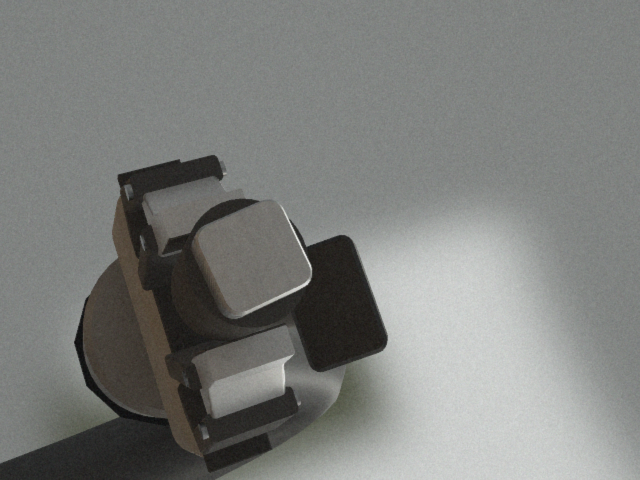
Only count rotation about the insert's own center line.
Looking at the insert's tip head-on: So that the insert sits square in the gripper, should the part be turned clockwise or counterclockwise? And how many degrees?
8° clockwise
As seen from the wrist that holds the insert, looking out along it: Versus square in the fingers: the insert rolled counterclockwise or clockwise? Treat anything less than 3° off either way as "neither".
clockwise
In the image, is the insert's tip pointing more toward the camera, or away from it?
toward
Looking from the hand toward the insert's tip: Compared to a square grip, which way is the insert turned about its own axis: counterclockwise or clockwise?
clockwise
